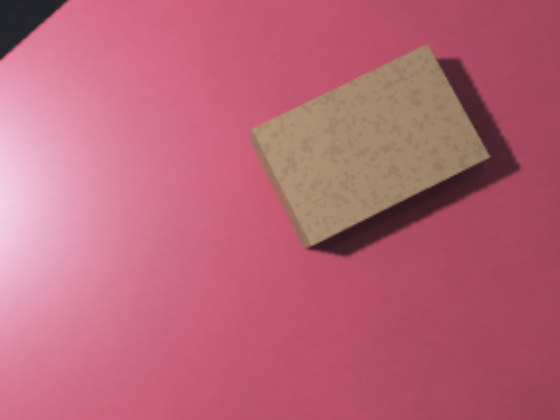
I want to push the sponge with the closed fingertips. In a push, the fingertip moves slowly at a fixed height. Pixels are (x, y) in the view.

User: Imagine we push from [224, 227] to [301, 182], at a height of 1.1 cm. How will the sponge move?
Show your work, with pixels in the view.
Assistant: In the view, it goes mostly right.
The center of mass is at [364, 147].
The push's line passes through the center of mass.
Pushing right, through the center of mass, slides it with almost no turn.
Answer: It slides along with almost no turn.
